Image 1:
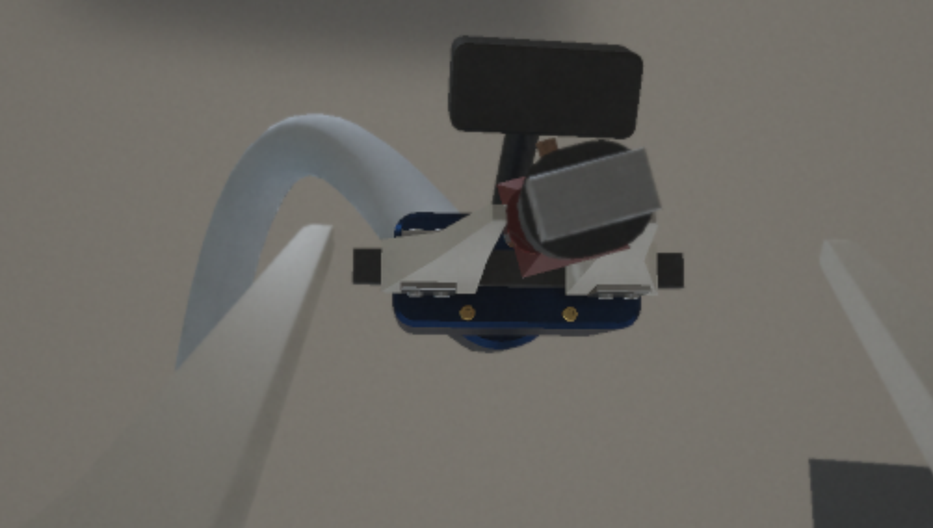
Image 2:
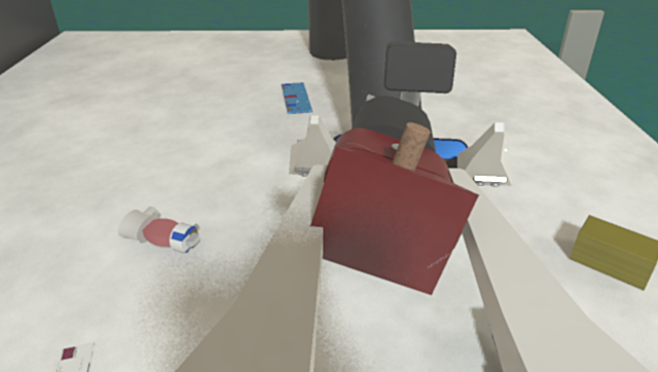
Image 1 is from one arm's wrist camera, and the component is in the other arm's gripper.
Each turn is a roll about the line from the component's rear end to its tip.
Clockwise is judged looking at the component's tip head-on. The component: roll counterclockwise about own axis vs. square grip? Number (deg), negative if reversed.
16
